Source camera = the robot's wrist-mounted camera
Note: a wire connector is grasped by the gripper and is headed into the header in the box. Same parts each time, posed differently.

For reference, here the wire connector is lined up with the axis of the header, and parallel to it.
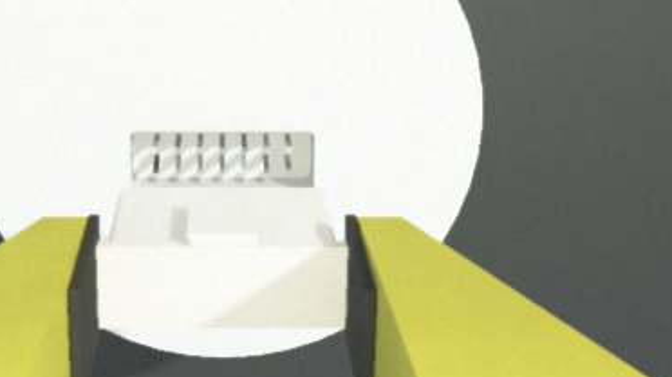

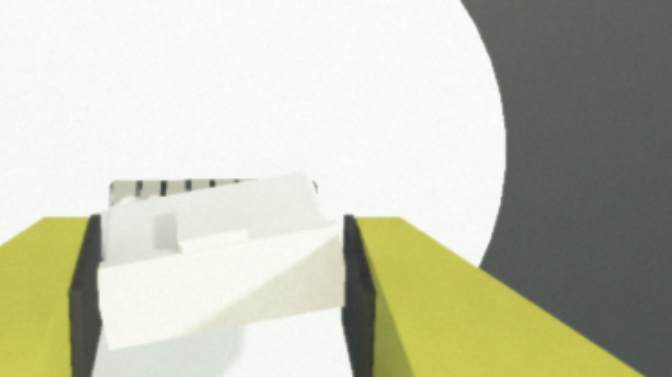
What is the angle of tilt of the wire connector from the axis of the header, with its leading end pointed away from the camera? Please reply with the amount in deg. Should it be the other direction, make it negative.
0.0
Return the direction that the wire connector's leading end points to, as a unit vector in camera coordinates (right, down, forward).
[-0.05, -0.32, 0.95]
